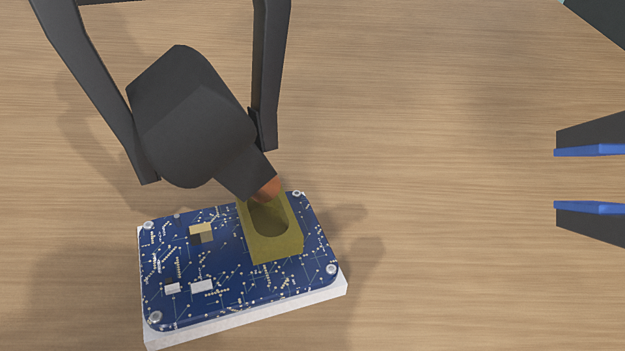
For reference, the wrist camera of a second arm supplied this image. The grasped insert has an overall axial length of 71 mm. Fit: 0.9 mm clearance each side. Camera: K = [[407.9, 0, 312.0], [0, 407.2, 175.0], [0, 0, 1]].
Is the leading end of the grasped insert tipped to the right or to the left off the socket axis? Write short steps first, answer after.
Leading end at x=262, y=181
50 mm back along its center line: x=196, y=120
If it were straight, that would be at x=259, y=95
The difference has a component of 63.5 px to the left
At about 2.39 px/mm, that's 63.5 / 2.39 = 26.6 mm
Its top leans asin(26.6 / 50) = 32° that way, so its leading end points to the right
Final answer: right
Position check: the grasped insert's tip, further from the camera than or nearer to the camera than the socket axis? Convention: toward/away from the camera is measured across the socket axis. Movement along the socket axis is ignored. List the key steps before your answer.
Leading end at x=262, y=181, socket at x=267, y=212
Gap along the axis ≈ 15.4 mm
Pushed straight in, it lands at x=263, y=202
Its miss has a component of 10.7 px further from the camera
Scale that way ≈ 1.38 px/mm
Offset = 10.7 / 1.38 = 7.8 mm
Final answer: further
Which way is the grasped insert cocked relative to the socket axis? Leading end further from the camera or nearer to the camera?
further
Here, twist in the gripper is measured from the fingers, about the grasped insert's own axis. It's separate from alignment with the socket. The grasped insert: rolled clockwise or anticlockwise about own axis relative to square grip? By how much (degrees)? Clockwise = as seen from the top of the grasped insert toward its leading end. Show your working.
Across its leading end, its midline runs from x=251, y=190 to x=274, y=171
Square in the fingers, that would run from x=251, y=191 to x=273, y=171
So it's rolled about 2° clockwise
Final answer: clockwise, 2°
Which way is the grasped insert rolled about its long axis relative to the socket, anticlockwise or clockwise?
anticlockwise
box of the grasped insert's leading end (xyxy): [245, 160, 281, 202]
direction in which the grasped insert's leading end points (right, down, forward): [0.47, 0.52, 0.71]
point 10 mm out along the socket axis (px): x=267, y=199
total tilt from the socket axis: 33°
